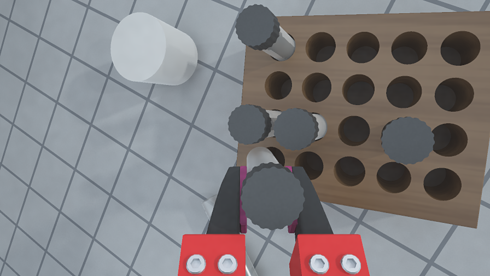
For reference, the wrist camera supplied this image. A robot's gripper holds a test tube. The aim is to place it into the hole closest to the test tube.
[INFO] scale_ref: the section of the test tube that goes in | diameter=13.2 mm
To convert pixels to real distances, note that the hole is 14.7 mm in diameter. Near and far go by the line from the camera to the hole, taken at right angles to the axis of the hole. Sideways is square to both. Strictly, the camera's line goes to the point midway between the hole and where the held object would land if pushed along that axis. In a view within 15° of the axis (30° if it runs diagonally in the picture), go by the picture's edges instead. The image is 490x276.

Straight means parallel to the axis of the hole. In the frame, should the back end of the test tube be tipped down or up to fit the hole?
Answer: up

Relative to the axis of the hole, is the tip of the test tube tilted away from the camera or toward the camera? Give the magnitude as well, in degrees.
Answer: away, 20°
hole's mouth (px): [271, 160]
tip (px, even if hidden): [260, 160]
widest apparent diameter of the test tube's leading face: 24 px
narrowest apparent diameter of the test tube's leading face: 24 px
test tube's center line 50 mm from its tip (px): [266, 180]
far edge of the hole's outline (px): [259, 165]
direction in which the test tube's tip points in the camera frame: [0.00, -0.06, 1.00]
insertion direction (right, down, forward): [0.36, -0.05, 0.93]
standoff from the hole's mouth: 16.3 mm
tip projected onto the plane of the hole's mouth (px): [269, 156]
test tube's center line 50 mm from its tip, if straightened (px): [213, 176]
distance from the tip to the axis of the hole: 2.3 mm
